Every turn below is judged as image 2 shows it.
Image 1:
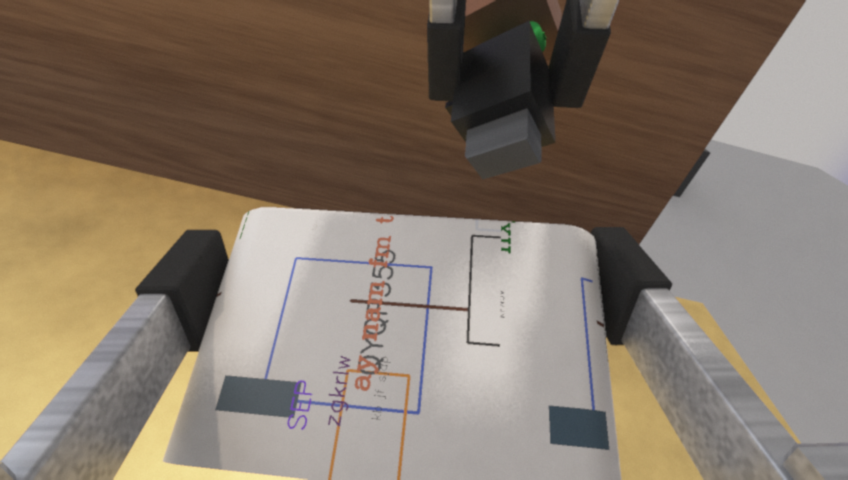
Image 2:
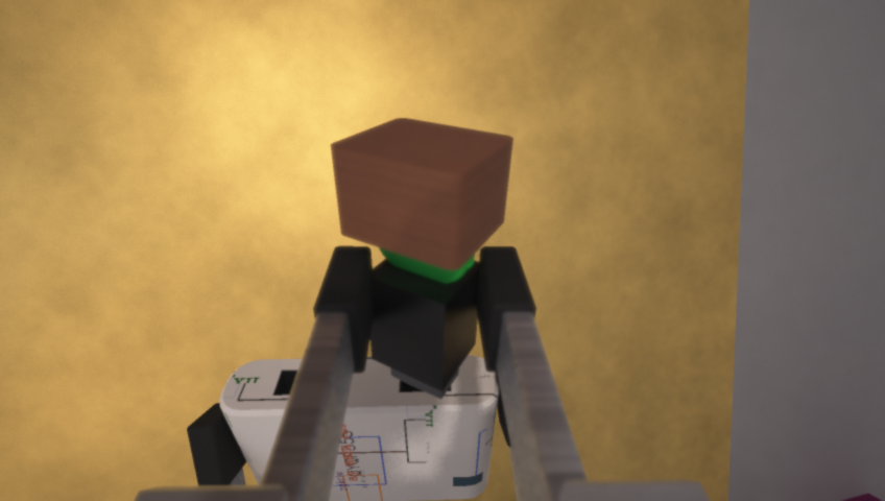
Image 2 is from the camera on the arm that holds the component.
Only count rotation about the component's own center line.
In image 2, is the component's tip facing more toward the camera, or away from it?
away

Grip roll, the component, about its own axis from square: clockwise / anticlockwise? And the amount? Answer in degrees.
clockwise, 31°
